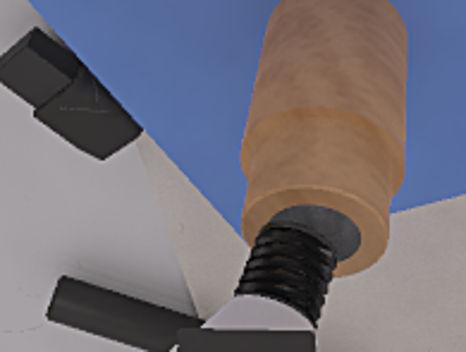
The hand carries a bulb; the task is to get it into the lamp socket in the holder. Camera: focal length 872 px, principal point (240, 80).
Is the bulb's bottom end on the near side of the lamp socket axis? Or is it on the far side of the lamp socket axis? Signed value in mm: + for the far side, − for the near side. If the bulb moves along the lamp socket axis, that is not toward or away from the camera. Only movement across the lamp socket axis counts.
+0.7
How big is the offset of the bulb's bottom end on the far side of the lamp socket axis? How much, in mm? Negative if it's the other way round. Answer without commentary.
+0.7
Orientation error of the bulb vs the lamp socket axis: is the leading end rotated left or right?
right
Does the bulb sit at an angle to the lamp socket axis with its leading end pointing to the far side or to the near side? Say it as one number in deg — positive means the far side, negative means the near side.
-6
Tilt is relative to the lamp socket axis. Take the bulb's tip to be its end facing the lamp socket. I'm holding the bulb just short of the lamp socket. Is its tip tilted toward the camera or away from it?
Toward the camera.
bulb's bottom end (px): (298, 244)
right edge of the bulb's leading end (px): (338, 257)
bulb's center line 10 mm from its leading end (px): (275, 307)
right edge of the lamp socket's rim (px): (361, 242)
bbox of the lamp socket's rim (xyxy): [266, 204, 361, 264]
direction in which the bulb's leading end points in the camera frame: [0.34, -0.71, 0.62]
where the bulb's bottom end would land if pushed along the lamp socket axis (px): (299, 237)
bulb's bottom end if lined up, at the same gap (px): (312, 243)
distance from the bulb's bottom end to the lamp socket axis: 2.0 mm
